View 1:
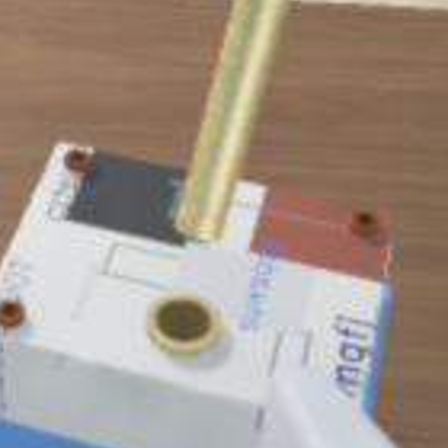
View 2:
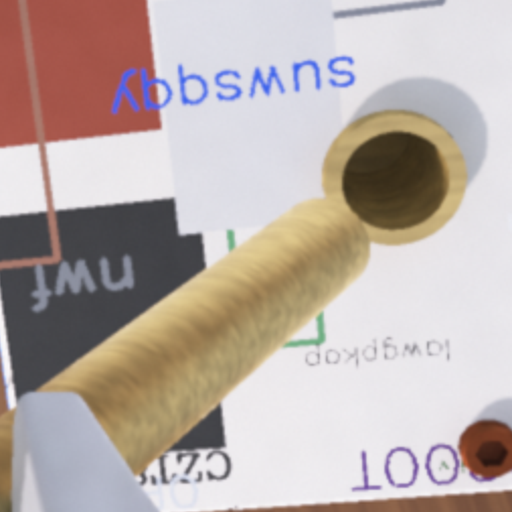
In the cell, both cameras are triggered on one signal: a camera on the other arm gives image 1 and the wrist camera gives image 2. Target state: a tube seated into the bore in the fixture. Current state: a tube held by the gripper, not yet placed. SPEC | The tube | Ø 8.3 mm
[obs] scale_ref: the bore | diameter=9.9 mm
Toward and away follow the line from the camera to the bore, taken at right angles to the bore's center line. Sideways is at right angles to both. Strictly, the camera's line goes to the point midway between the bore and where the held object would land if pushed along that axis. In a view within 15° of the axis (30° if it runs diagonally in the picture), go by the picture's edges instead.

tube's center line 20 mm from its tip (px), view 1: x=228, y=122
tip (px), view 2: x=323, y=244
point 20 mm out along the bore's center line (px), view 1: x=192, y=240
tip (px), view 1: x=198, y=231
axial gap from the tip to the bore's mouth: 13.6 mm
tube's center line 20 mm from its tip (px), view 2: x=231, y=317
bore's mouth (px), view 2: x=395, y=181
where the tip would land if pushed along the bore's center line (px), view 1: x=192, y=284
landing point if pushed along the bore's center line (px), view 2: x=303, y=194
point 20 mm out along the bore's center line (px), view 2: x=441, y=256
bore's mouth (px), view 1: x=183, y=320
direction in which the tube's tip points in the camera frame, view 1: [-0.21, 0.94, 0.29]

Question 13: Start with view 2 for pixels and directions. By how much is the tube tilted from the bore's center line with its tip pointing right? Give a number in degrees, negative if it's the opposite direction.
24

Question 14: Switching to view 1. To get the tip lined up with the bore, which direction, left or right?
left
